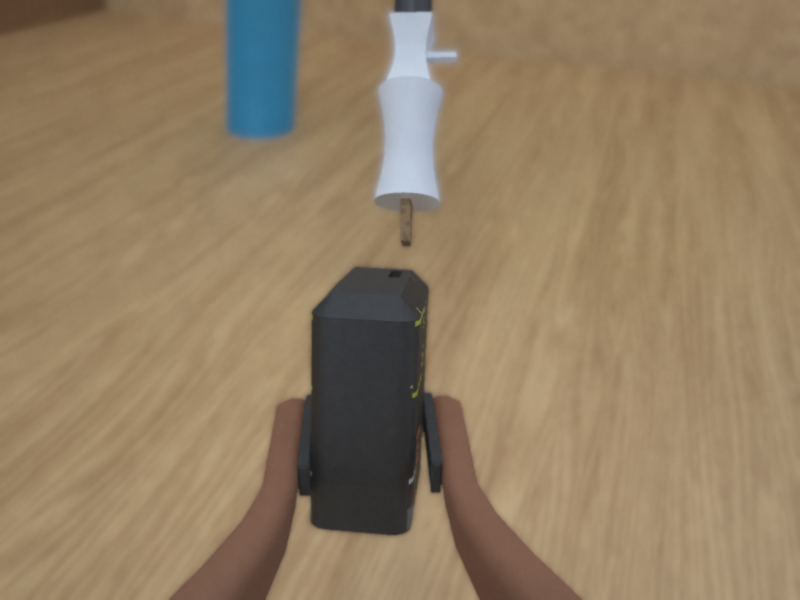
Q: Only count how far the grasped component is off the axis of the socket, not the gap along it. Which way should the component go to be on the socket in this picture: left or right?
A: left
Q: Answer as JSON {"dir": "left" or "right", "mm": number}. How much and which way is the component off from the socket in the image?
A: {"dir": "right", "mm": 1.2}
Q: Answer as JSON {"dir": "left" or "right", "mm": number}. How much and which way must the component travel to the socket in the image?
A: {"dir": "left", "mm": 1.2}
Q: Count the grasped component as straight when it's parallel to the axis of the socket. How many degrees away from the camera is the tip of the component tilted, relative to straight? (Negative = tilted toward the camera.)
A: -21°
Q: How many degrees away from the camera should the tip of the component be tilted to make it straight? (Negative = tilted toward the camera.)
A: 21°
